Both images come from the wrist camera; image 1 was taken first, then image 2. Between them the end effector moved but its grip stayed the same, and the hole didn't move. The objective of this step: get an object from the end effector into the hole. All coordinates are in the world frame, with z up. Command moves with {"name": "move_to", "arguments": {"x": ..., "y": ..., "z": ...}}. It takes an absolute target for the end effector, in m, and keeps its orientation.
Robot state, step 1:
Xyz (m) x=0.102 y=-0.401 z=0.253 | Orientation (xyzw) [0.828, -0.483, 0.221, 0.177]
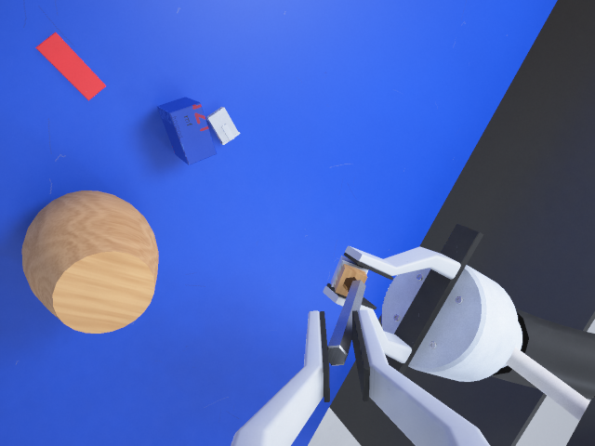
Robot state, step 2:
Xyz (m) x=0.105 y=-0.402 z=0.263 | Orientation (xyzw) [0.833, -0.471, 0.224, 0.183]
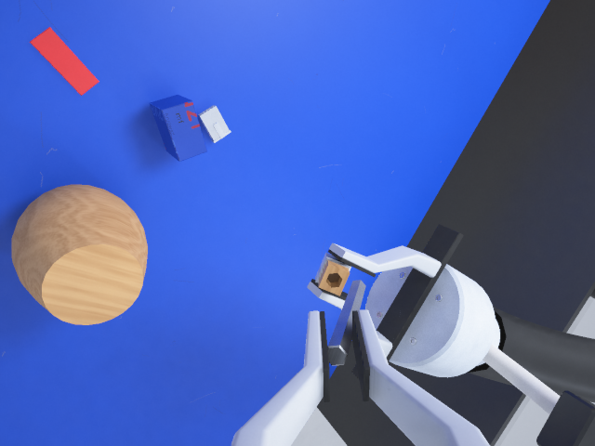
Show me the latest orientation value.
[0.833, -0.471, 0.224, 0.183]
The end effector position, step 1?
x=0.102 y=-0.401 z=0.253
